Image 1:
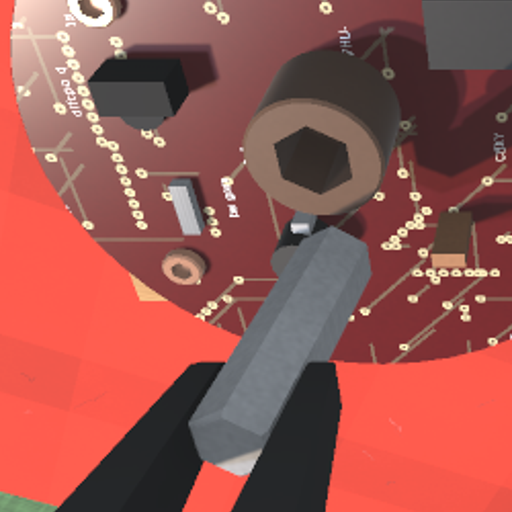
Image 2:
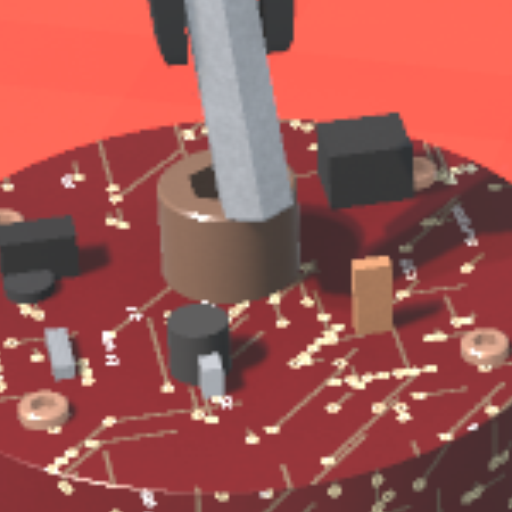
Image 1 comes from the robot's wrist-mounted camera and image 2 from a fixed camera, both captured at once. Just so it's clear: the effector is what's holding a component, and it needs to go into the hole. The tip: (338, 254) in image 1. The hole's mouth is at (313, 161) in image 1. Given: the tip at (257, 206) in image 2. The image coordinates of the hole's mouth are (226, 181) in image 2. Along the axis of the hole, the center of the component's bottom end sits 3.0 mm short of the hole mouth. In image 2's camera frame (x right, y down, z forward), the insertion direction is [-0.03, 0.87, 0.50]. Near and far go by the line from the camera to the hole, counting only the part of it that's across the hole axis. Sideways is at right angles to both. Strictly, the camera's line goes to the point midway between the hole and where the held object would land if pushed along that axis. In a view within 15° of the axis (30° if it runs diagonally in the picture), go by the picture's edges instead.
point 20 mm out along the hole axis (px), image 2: (218, 28)
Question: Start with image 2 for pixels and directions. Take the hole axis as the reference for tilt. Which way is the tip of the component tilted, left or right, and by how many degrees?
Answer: Right, 7 degrees
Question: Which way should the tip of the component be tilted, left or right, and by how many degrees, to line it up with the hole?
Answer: Left, 7 degrees
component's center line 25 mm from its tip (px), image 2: (220, 7)
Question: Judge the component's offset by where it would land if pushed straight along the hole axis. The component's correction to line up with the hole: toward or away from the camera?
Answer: Away
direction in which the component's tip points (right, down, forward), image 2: [0.09, 0.88, 0.47]
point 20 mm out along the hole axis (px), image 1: (265, 277)
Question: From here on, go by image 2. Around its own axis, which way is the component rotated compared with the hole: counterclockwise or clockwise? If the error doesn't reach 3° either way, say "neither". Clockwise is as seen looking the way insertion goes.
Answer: neither
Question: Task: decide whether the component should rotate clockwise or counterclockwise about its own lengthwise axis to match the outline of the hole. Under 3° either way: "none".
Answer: none
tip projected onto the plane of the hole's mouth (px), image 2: (258, 229)
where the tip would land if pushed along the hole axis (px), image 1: (344, 238)
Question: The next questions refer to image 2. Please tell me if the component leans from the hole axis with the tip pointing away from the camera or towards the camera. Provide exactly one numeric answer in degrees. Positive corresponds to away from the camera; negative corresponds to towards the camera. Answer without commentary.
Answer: -3
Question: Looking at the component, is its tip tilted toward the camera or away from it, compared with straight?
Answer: toward
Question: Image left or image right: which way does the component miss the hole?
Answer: Image right
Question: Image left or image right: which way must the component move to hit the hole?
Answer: Image left
